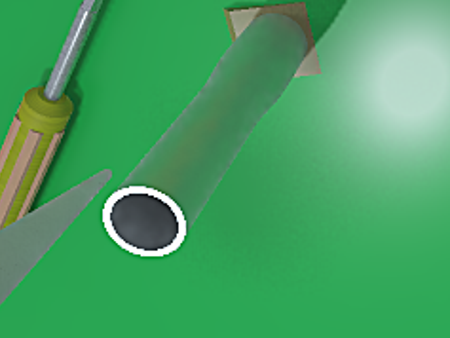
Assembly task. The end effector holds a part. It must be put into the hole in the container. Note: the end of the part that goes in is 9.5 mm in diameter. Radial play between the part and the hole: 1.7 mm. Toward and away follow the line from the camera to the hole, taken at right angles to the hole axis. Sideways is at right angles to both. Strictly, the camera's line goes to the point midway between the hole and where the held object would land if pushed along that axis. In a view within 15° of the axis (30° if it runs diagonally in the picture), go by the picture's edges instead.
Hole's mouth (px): (144, 222)
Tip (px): (107, 173)
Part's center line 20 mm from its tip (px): (58, 213)
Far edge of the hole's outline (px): (126, 243)
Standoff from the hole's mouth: 1.7 mm
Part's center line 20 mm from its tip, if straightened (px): (55, 231)
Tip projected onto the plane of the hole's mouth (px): (111, 169)
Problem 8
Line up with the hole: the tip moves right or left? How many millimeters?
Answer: 10.7 mm right
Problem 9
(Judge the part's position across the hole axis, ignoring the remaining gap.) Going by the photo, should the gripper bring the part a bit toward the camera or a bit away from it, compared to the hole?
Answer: A bit away from the camera, 5.7 mm.
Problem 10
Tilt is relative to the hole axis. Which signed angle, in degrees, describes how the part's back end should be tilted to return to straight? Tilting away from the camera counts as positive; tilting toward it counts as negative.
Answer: +9°
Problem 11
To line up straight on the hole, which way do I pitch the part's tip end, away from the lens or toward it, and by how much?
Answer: Toward the lens, 9°
